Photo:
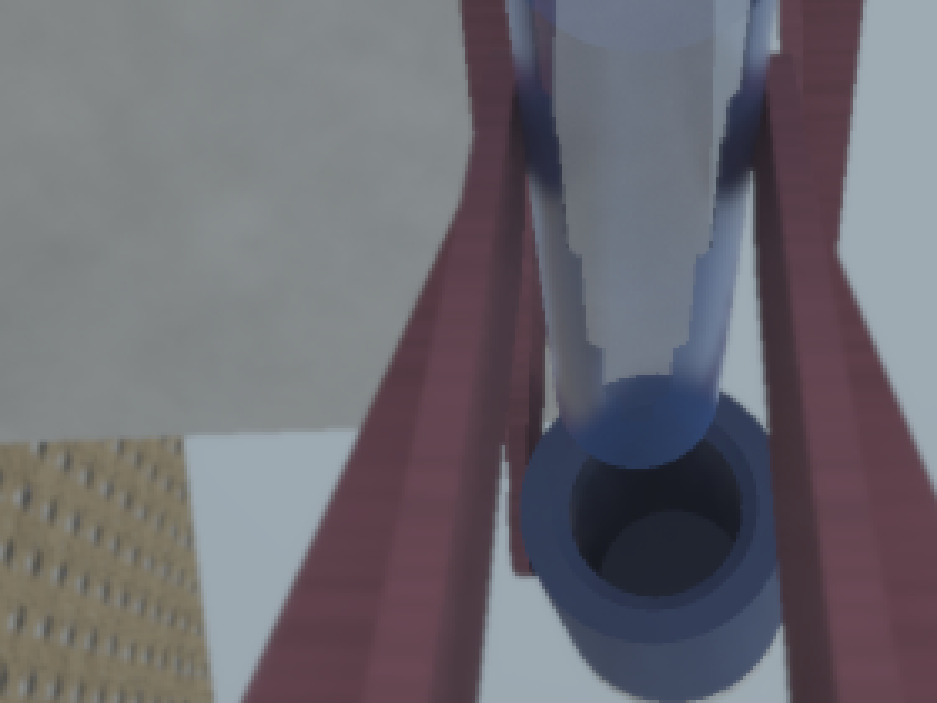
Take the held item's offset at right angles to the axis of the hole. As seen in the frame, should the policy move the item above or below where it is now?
Below

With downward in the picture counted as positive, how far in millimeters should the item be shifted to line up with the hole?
+9.8 mm

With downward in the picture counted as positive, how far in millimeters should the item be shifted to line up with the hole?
+9.8 mm

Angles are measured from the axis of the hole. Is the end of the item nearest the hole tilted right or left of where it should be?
left

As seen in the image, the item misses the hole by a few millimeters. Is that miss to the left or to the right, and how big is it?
To the left, 1.2 mm
